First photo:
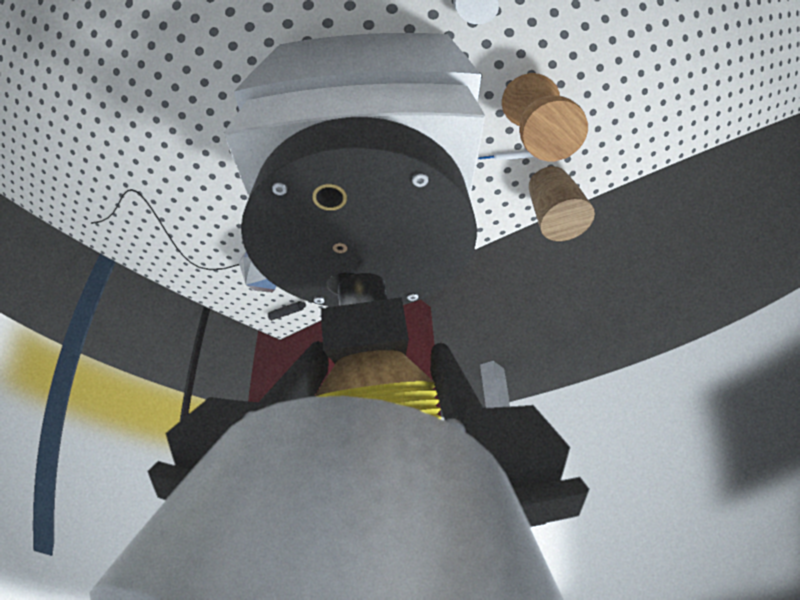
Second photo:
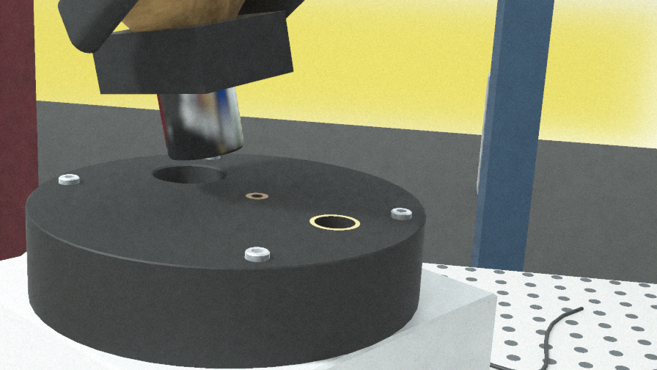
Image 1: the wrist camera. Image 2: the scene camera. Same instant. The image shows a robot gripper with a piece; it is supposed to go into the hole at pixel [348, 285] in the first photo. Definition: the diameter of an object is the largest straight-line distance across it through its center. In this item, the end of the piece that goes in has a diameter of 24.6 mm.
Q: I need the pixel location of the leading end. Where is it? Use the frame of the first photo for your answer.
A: (361, 283)
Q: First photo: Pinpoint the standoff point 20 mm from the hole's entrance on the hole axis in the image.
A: (346, 314)
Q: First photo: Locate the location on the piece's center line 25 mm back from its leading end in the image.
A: (366, 328)
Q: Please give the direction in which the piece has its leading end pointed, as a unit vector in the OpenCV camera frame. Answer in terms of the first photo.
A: [-0.14, -0.92, 0.37]
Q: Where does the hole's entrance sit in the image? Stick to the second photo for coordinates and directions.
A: (189, 173)
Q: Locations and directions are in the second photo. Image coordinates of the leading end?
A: (206, 151)
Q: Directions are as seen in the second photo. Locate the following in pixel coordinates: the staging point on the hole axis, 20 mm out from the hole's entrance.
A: (190, 116)
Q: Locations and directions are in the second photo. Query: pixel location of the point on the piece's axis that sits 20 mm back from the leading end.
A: (196, 89)
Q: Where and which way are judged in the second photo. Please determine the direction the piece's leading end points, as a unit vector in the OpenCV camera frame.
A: [0.14, 0.96, 0.23]
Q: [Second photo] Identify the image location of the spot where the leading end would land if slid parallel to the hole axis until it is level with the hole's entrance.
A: (205, 191)
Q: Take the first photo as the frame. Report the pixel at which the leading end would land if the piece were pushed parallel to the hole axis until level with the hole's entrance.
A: (361, 263)
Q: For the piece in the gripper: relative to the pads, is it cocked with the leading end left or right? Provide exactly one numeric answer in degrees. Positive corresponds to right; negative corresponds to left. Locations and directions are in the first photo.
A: -9
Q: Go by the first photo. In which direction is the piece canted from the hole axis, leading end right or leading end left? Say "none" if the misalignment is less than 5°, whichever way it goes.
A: Left
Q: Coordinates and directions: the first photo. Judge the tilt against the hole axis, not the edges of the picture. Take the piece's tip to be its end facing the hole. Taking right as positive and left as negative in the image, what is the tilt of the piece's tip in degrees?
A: -7°
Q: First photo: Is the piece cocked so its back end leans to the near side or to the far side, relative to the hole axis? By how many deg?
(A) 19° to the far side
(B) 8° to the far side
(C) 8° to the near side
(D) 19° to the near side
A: B
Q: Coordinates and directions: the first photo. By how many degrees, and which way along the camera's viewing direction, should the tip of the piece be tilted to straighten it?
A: 8° away from the camera
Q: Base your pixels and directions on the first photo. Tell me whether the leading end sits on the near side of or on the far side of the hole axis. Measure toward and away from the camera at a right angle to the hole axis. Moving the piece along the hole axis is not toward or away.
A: Near side
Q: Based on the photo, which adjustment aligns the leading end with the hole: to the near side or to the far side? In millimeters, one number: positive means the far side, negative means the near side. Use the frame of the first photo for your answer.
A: 21.7
